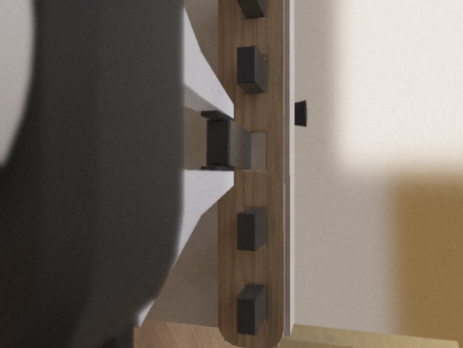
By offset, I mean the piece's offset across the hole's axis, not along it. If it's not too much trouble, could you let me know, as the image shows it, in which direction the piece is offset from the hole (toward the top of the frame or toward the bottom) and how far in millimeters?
Toward the bottom of the frame, 1.4 mm
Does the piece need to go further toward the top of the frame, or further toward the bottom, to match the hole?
Further toward the top
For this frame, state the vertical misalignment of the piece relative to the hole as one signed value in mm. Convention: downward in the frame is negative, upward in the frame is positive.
-1.4 mm
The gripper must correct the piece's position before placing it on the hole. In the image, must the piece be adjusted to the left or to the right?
To the right
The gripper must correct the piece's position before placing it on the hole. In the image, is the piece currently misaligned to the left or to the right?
To the left
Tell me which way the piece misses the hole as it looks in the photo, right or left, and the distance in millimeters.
Left, 3.7 millimeters
